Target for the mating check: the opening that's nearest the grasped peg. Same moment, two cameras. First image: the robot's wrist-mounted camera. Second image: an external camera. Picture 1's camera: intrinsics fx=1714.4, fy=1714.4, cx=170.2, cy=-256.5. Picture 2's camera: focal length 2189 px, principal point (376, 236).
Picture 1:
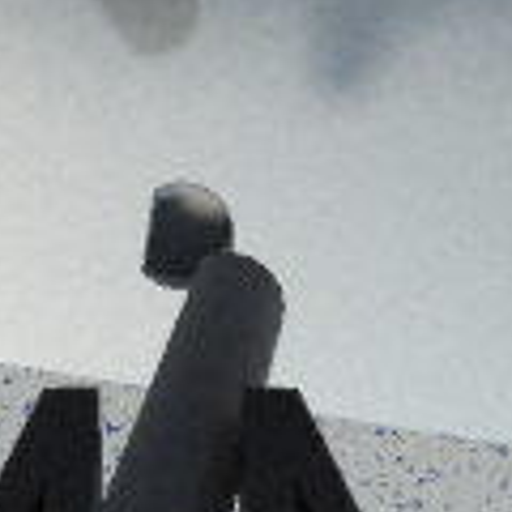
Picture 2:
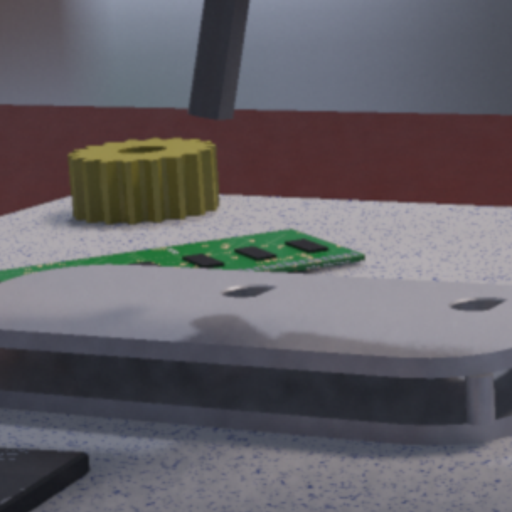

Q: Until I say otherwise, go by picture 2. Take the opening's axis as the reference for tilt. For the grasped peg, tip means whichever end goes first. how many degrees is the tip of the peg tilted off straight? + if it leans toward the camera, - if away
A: +3°

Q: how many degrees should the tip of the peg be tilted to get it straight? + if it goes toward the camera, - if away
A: -3°

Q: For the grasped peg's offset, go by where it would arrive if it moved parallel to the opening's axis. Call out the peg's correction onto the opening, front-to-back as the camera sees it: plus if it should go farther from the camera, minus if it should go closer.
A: +1.0 mm

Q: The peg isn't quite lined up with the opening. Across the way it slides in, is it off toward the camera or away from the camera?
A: toward

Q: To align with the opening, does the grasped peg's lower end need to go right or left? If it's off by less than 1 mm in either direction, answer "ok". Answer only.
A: right

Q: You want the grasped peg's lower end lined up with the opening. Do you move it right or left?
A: right

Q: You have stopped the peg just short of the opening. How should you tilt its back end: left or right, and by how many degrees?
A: Left, 12°

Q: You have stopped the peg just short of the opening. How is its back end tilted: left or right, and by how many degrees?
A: Right, 12°

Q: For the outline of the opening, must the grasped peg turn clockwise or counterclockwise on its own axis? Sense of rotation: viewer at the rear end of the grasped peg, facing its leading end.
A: clockwise
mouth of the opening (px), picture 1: (181, 235)
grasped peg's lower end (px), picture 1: (231, 304)
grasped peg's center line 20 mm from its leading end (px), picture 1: (196, 407)
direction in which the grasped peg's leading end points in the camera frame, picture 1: [0.17, -0.09, 0.98]
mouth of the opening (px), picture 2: (249, 291)
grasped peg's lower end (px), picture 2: (212, 117)
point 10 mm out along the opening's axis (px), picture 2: (246, 242)
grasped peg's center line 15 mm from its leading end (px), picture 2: (223, 42)
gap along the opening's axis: 35.9 mm
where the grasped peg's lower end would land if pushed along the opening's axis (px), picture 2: (224, 293)
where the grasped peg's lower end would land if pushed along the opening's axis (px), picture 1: (220, 210)

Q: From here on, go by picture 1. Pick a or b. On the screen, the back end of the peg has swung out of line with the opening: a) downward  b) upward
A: a

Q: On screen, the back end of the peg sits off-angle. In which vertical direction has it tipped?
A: Down
